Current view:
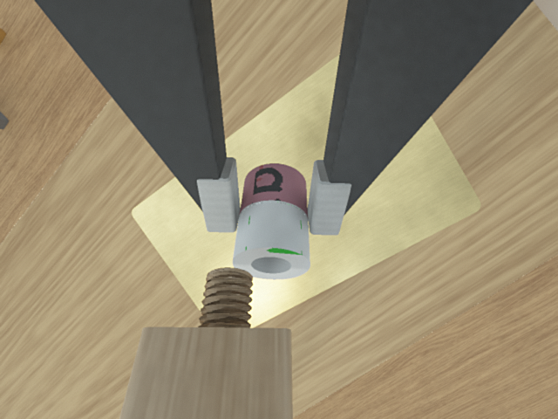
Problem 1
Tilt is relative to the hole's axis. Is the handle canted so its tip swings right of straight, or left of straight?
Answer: Left
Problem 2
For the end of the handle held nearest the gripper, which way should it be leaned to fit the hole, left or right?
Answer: left
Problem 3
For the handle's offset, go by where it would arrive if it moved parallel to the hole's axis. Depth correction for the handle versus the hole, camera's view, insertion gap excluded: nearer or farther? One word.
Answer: farther
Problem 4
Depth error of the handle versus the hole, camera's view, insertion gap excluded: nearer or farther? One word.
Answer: nearer
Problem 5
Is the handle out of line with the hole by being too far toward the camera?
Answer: Yes
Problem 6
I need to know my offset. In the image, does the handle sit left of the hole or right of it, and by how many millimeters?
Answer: Left of it, 9.3 mm
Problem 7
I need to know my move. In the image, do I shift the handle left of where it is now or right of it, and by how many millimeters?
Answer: Right of it, 9.3 mm
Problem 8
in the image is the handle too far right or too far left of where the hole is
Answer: too far left
